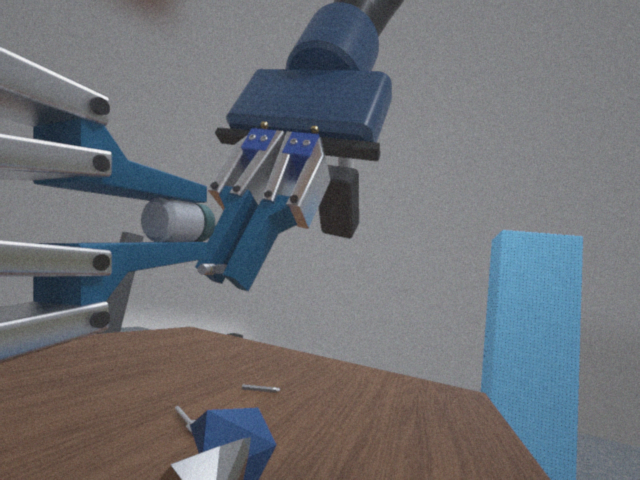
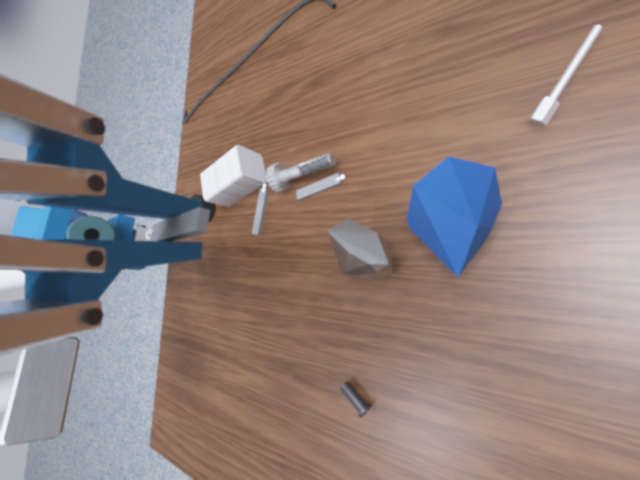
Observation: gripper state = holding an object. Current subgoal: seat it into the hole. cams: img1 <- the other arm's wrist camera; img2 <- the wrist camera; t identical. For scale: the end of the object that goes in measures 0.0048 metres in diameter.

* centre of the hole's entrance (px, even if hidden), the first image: (199, 223)
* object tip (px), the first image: (202, 269)
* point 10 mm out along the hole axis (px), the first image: (214, 224)
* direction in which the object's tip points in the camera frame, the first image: [-0.24, -0.06, -0.97]
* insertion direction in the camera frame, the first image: [-0.31, 0.00, -0.95]
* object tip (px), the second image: (151, 235)
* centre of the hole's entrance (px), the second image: (92, 235)
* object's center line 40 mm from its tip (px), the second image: (192, 223)
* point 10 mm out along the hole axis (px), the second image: (95, 233)
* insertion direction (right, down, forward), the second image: [-0.67, 0.05, 0.74]
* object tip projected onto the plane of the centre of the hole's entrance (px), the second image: (147, 236)
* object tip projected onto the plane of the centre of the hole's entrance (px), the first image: (192, 270)

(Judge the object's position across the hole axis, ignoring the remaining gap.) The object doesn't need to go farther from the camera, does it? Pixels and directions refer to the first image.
No, it doesn't.

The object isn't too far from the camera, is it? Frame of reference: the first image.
Yes, it is.

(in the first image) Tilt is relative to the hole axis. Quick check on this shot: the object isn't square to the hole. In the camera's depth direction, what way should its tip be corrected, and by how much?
Away from the camera, 4°

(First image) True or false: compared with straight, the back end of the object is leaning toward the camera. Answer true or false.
false

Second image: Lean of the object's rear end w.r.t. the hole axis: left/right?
right

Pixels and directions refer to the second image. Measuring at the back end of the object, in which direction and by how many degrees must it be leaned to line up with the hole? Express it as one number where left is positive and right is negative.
+4°

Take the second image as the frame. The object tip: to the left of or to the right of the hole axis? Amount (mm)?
right, 20.7 mm
